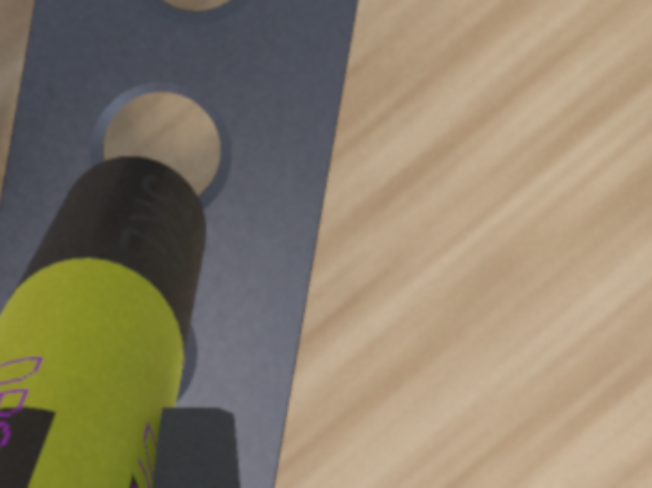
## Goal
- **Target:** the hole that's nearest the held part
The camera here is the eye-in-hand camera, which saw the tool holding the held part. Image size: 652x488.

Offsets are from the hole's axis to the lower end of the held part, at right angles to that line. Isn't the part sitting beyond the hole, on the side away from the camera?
No
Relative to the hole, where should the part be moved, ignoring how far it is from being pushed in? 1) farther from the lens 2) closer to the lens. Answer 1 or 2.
1
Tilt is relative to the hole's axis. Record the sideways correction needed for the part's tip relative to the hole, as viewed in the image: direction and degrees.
Left, 2°
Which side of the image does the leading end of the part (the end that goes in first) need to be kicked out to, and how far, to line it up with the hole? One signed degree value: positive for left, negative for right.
2°
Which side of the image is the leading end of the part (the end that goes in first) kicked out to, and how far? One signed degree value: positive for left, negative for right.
-2°
